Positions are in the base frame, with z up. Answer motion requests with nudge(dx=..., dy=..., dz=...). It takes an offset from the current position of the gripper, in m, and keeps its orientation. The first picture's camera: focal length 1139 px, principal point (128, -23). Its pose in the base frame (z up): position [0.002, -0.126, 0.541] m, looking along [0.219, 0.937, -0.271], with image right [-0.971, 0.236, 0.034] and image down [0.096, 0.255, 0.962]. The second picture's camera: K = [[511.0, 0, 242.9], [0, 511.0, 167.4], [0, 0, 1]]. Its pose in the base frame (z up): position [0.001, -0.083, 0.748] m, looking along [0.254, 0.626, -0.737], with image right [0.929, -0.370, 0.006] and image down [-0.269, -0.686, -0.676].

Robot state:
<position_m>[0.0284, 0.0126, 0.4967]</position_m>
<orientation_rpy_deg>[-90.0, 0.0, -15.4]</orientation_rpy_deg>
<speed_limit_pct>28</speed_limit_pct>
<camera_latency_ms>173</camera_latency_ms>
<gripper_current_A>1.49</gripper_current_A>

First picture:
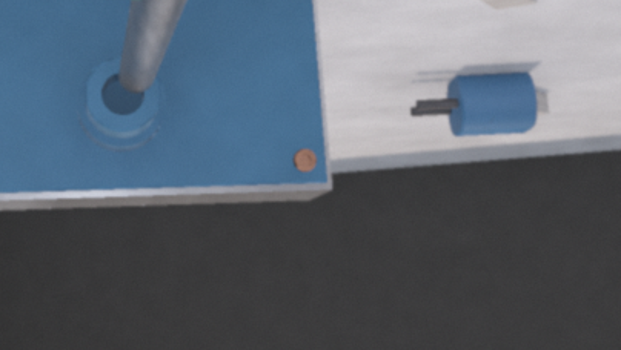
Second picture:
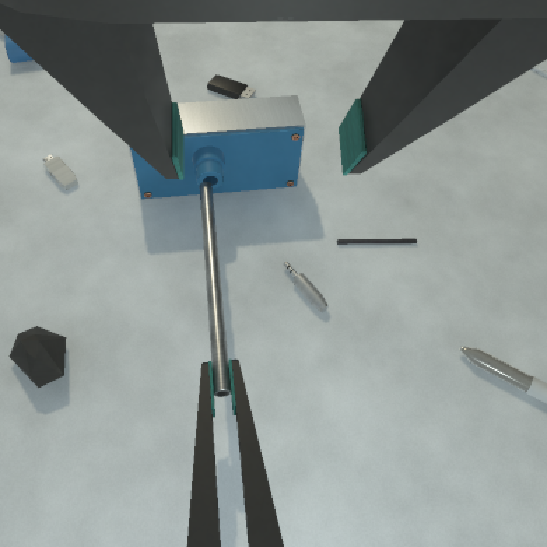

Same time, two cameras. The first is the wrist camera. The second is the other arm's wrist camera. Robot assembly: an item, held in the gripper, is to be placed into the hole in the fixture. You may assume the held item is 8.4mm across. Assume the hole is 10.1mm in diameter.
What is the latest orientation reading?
[-90.0, 0.0, -15.4]

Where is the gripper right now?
[0.0284, 0.0126, 0.4967]

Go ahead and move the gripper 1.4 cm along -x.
nudge(dx=-0.0140, dy=0.0000, dz=0.0000)
